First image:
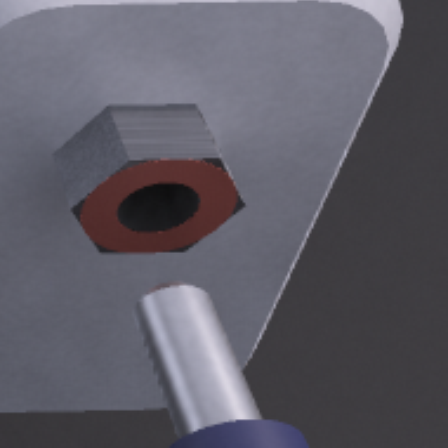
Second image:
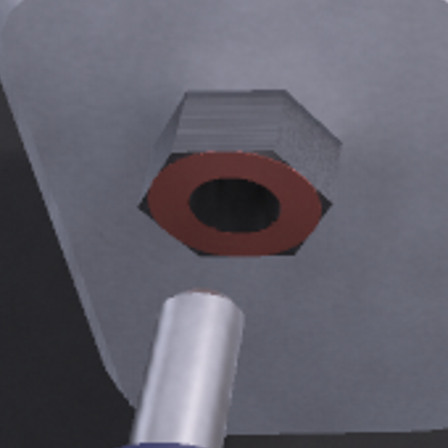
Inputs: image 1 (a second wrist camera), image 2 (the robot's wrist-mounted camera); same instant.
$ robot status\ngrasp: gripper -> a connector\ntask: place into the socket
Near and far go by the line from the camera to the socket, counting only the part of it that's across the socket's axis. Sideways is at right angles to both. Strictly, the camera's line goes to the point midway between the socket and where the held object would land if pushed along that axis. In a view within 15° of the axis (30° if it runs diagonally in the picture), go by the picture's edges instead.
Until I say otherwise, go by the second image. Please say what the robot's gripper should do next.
Move the connector 0.7 mm right and 1.9 mm closer to the camera. Then guide it straight in.
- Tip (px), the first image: [167, 297]
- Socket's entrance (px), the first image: [158, 207]
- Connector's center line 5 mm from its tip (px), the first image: [194, 365]
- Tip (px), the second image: [203, 305]
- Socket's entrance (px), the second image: [235, 205]
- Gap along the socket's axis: 6.2 mm
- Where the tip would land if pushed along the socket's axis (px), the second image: [221, 220]
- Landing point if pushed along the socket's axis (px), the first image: [138, 220]

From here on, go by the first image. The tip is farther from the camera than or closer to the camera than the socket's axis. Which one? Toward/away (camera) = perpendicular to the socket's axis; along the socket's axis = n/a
Farther

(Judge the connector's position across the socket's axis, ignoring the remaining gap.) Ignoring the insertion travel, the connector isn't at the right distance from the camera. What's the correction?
Bring it closer to the camera.
